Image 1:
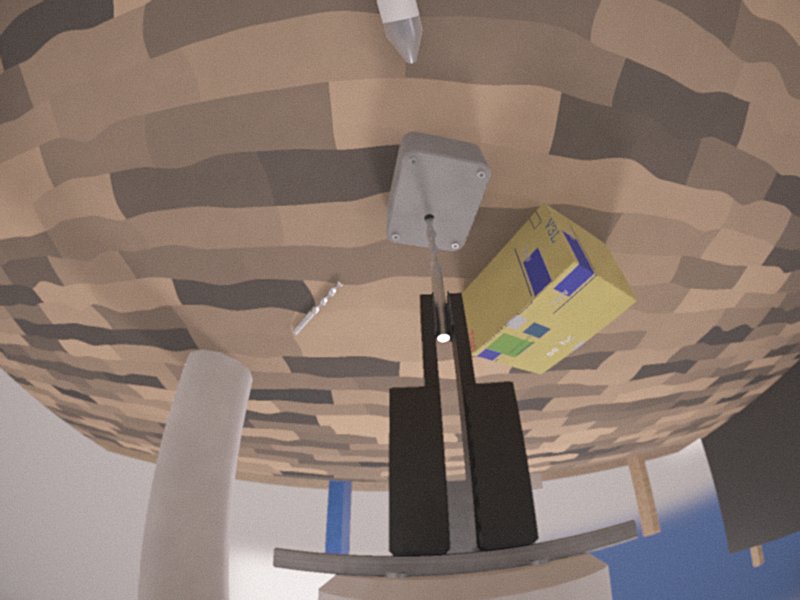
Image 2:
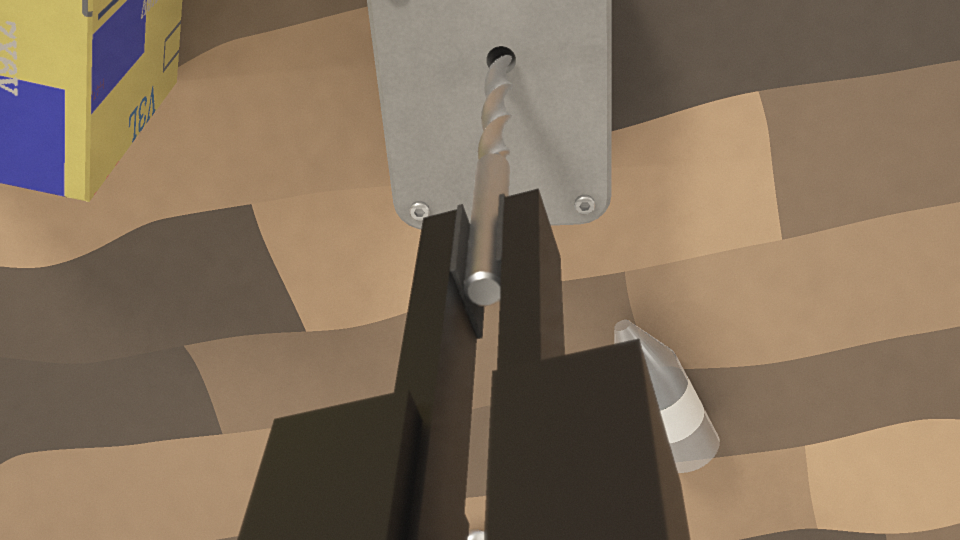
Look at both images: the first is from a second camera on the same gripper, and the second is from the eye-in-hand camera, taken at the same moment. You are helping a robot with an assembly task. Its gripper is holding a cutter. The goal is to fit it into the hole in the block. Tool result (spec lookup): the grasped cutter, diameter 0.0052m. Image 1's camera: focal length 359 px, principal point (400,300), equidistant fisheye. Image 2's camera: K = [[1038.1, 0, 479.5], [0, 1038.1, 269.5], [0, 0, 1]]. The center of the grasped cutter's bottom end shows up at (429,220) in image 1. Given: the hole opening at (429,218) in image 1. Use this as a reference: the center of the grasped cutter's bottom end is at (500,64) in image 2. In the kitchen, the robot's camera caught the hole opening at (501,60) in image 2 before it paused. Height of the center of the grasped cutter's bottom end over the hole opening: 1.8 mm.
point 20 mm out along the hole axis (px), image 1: (432,241)
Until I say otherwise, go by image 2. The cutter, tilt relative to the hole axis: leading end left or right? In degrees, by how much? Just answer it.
0°
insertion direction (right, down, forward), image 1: [-0.01, -0.74, 0.67]
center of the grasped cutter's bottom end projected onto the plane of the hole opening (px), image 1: (429,218)
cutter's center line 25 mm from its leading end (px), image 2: (496,121)
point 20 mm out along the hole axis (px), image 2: (498,103)
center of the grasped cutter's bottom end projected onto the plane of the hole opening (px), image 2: (500,60)
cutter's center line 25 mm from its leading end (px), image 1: (433,250)
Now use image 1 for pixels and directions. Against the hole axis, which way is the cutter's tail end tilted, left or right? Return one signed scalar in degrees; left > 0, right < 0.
0
